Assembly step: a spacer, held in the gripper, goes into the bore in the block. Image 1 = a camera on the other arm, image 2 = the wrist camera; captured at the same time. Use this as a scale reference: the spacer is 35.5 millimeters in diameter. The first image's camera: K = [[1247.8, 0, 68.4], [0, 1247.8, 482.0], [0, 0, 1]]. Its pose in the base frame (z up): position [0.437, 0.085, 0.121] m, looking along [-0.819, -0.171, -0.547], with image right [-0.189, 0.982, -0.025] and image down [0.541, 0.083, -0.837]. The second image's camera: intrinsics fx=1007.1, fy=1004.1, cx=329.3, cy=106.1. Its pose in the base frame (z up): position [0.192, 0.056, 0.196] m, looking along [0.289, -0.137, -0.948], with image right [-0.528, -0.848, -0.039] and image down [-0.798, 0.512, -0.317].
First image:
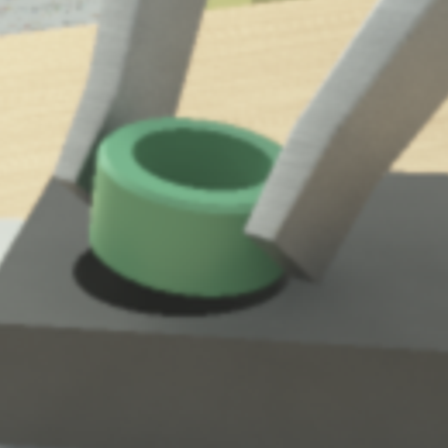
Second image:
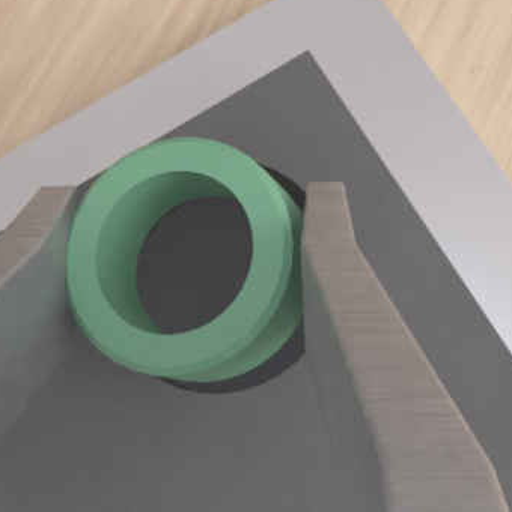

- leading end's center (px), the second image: [206, 268]
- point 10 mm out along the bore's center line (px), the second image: [210, 261]
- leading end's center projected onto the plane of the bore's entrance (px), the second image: [211, 273]

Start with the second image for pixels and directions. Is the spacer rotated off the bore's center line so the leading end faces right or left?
right
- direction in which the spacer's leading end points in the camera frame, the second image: [0.19, 0.31, 0.93]
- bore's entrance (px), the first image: [181, 269]
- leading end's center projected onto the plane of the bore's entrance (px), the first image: [187, 270]

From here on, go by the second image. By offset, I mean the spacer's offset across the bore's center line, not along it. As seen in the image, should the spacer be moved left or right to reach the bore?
Right
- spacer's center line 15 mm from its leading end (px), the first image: [201, 164]
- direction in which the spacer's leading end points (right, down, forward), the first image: [-0.09, 0.77, 0.63]
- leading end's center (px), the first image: [188, 243]
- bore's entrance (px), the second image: [219, 271]

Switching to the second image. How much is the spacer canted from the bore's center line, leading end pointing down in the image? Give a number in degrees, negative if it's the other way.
0.2
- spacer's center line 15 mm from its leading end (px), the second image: [175, 252]

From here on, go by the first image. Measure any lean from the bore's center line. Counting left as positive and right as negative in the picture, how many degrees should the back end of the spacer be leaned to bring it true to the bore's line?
6.9°

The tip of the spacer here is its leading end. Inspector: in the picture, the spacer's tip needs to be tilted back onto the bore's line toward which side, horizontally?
Right
